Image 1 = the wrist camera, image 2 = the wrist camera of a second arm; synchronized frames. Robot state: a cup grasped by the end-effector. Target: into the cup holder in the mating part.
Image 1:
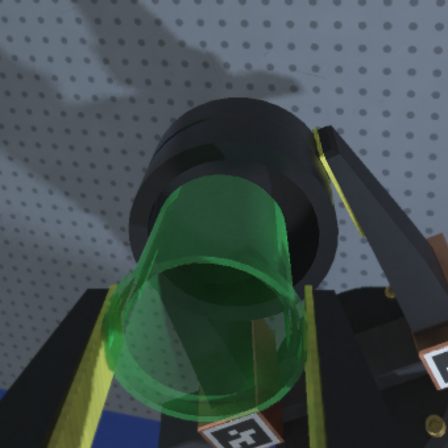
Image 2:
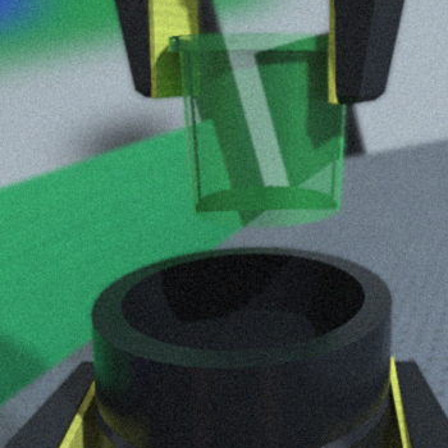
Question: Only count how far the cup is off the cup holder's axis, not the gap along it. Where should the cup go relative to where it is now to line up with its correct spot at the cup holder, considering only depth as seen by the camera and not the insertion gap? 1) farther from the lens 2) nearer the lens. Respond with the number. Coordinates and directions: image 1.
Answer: 1
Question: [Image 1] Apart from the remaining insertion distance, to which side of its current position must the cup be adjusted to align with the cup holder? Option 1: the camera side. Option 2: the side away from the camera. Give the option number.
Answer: 2
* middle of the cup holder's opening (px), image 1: [233, 236]
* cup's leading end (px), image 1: [221, 231]
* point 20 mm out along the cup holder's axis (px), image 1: [224, 309]
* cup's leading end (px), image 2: [266, 206]
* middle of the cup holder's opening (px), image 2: [245, 292]
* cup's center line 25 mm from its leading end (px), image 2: [264, 41]
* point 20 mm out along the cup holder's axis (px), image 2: [243, 153]
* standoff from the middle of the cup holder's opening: 11 mm
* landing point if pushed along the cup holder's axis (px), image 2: [267, 272]
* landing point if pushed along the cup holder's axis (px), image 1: [226, 199]
